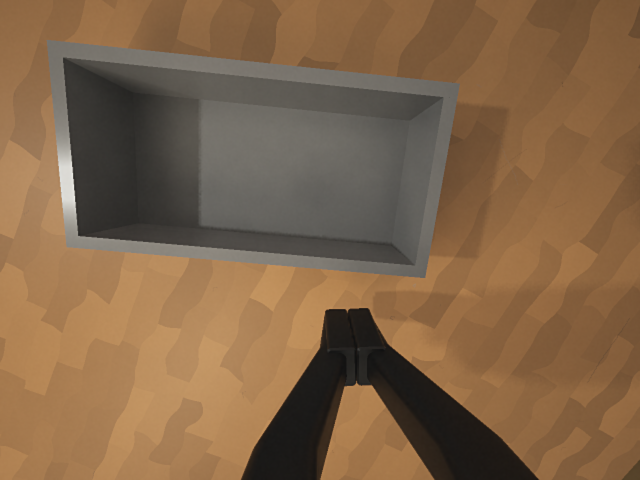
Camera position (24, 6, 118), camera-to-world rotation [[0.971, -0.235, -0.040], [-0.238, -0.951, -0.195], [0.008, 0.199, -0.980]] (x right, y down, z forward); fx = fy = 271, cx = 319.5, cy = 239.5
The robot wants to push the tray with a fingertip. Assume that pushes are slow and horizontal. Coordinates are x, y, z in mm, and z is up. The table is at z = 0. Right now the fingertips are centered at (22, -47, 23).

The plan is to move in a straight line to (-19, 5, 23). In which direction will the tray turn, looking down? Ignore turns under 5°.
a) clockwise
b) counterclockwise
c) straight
a
